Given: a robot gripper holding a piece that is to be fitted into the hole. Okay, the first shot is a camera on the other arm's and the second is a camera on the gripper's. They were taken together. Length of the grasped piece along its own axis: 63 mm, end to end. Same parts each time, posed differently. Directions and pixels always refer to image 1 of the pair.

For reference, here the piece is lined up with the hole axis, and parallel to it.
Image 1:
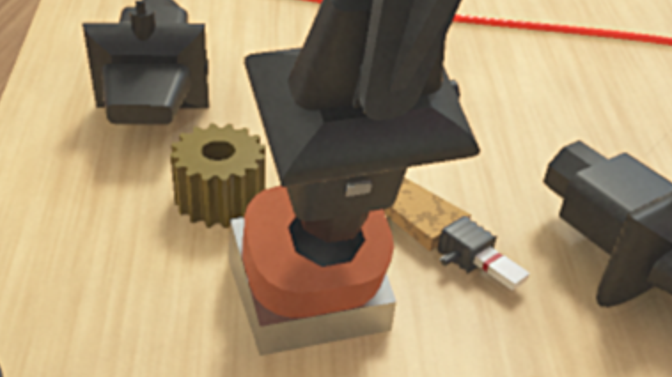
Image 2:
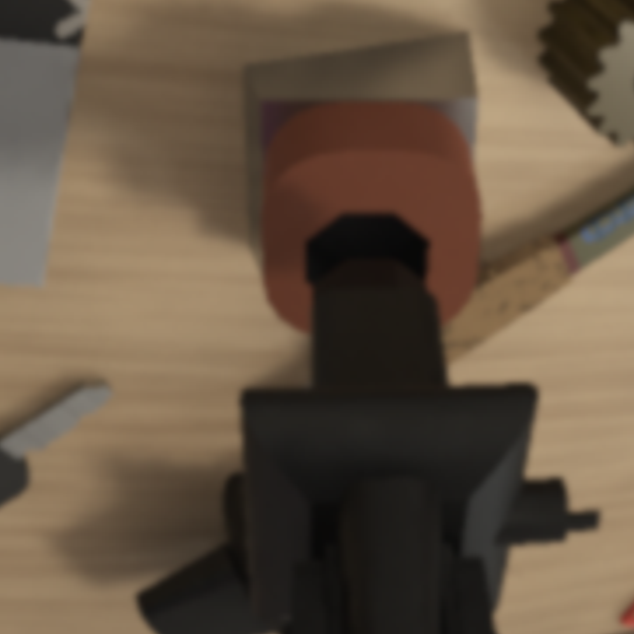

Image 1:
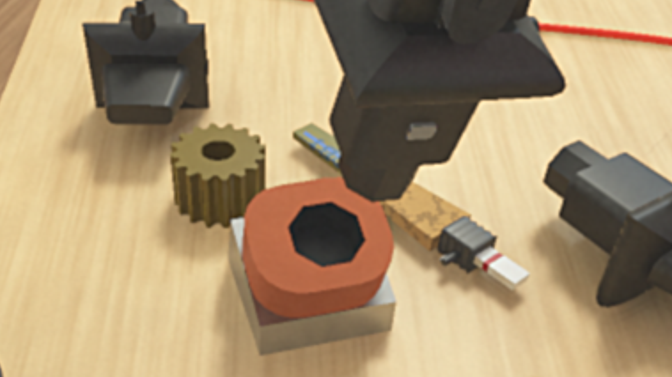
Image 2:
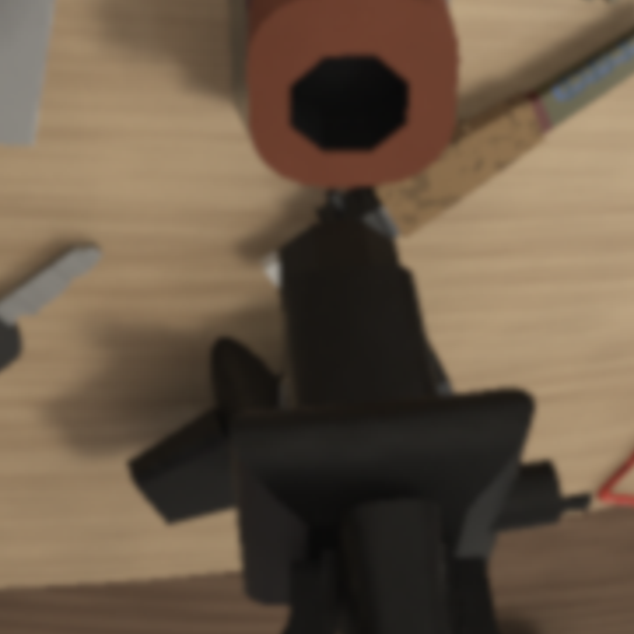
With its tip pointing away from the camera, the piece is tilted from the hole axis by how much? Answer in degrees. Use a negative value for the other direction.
-6
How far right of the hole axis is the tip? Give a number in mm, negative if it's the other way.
+6.4
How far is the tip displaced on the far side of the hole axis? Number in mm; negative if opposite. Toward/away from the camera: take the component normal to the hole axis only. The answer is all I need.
-0.1
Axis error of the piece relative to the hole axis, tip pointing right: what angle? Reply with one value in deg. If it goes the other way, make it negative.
-4
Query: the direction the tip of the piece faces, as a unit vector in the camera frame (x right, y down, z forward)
[-0.18, 0.52, 0.83]

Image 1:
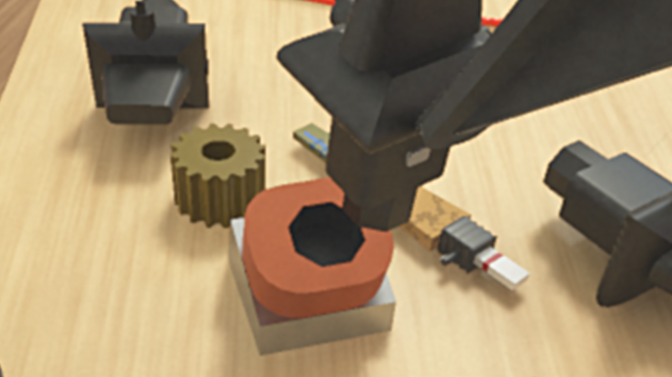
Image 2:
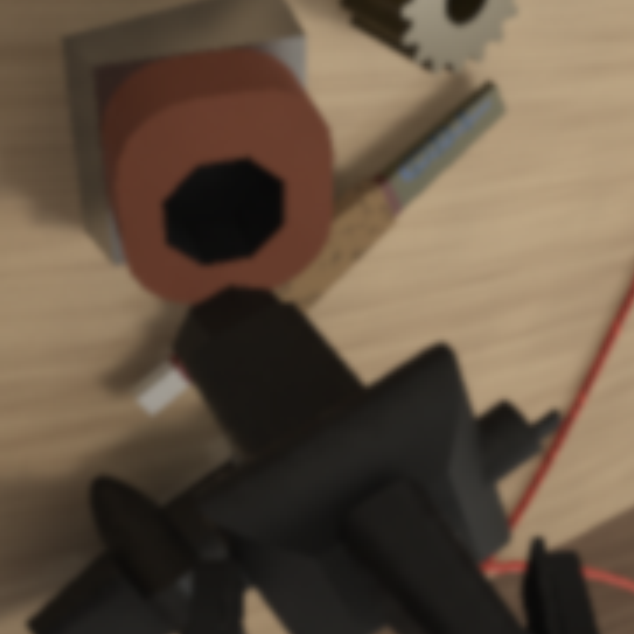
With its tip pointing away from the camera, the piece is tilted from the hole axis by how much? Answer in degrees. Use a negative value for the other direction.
-9
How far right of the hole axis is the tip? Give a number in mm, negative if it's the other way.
+9.2
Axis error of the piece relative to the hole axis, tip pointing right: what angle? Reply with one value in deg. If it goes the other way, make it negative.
+5
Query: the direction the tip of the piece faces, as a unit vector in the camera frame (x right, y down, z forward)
[-0.04, 0.60, 0.80]

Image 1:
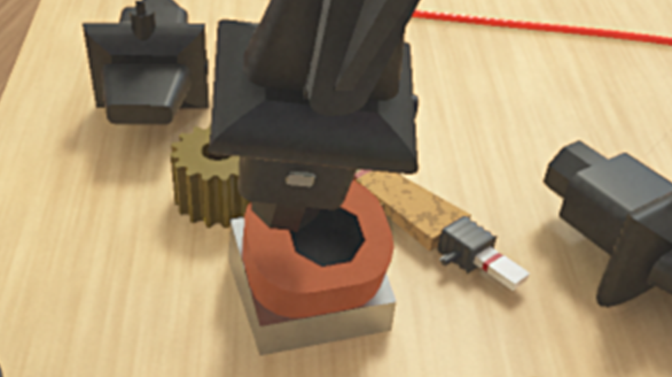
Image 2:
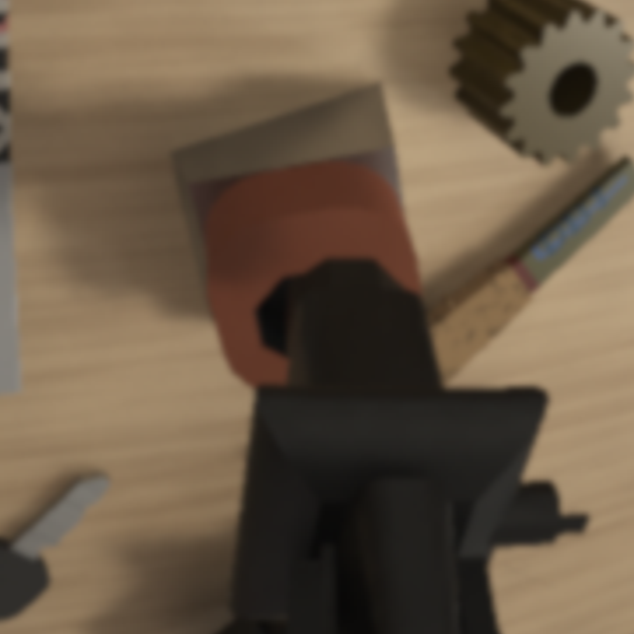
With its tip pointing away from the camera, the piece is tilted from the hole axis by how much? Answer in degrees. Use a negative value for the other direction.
+1
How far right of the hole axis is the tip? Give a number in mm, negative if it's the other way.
-11.0
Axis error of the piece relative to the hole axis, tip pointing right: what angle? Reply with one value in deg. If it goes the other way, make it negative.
-4
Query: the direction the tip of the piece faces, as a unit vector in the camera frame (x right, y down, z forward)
[-0.15, 0.42, 0.89]

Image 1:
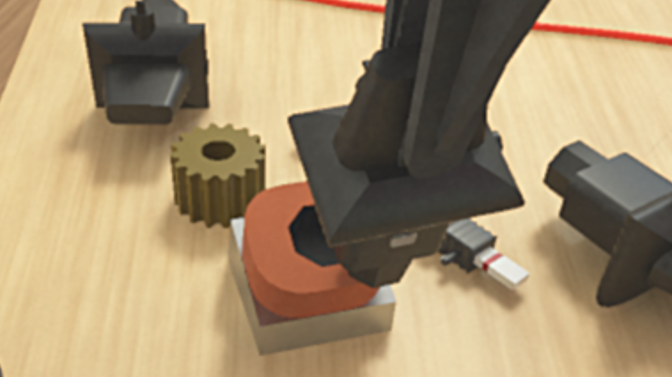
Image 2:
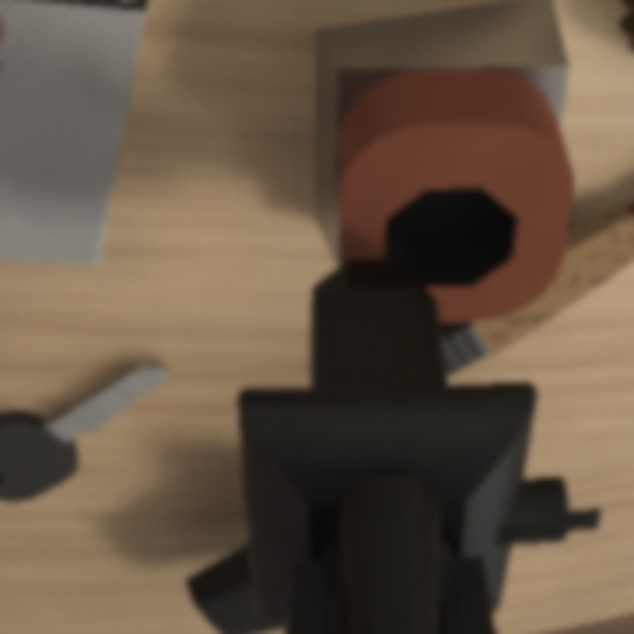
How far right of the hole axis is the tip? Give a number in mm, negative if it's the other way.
+12.6
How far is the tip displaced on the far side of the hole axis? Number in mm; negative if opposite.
-4.5
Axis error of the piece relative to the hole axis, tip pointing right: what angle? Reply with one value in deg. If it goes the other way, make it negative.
+3
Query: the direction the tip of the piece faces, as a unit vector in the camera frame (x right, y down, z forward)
[-0.04, 0.45, 0.89]

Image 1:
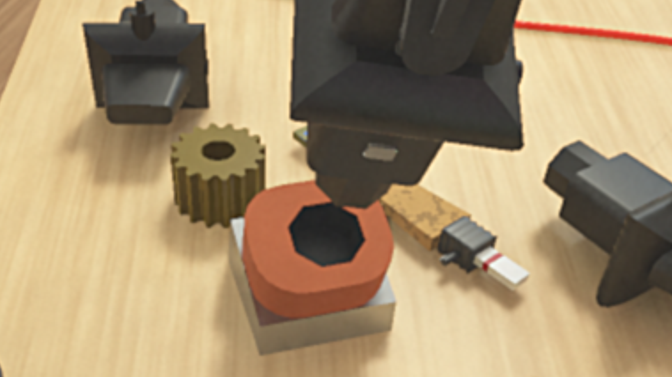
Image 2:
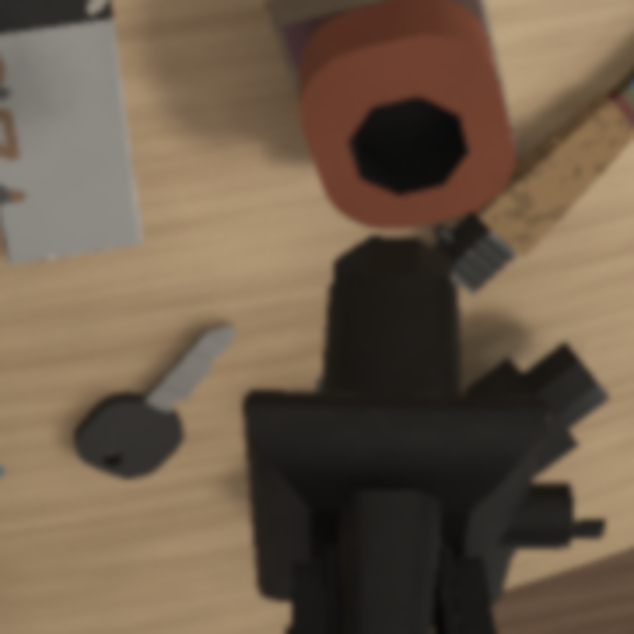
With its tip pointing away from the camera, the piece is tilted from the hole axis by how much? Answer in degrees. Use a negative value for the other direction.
+2
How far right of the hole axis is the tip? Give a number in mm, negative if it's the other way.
+1.9
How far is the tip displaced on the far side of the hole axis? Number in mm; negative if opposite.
-3.9
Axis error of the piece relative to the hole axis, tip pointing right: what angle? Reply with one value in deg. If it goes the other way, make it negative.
-6
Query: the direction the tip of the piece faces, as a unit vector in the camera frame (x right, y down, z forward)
[-0.17, 0.39, 0.91]
